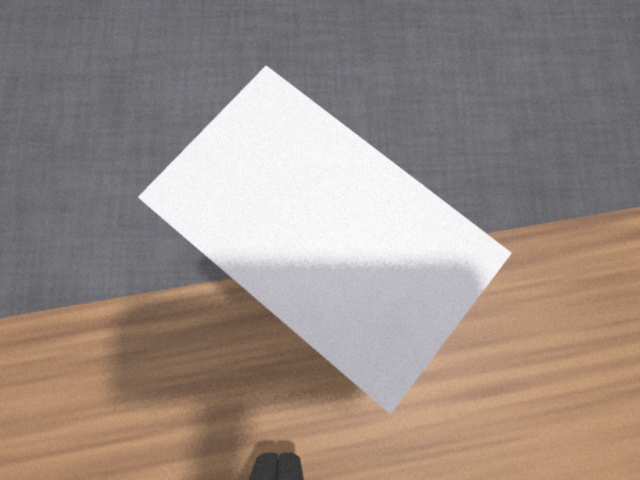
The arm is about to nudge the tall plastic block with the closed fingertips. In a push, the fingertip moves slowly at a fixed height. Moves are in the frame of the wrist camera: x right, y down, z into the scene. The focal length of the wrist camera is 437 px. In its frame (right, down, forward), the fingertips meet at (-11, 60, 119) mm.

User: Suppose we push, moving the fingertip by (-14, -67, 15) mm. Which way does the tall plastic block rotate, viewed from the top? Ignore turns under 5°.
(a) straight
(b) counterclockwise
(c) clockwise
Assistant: c

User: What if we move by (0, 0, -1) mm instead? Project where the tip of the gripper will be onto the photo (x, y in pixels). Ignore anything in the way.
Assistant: (278, 461)

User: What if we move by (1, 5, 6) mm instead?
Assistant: (282, 464)
